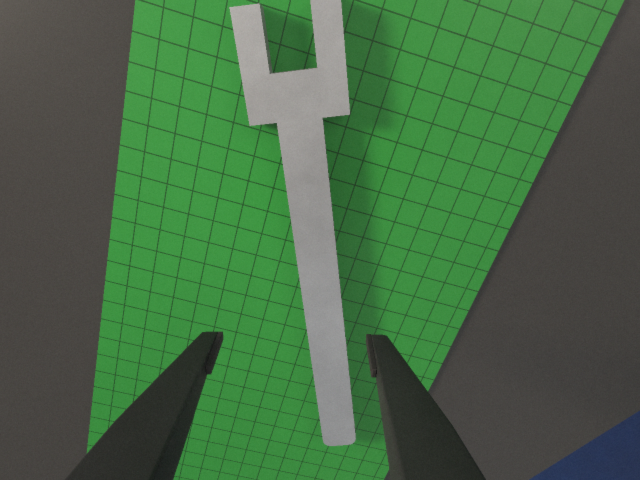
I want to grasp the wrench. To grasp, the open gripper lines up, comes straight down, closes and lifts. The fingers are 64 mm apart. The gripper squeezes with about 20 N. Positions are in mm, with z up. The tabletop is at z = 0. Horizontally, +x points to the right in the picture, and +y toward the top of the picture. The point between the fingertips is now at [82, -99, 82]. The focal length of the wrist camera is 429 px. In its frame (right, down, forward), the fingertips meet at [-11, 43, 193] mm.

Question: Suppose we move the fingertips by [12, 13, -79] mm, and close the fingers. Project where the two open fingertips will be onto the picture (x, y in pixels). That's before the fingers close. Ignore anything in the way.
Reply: [268, 238] and [373, 240]

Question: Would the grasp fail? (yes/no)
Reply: no
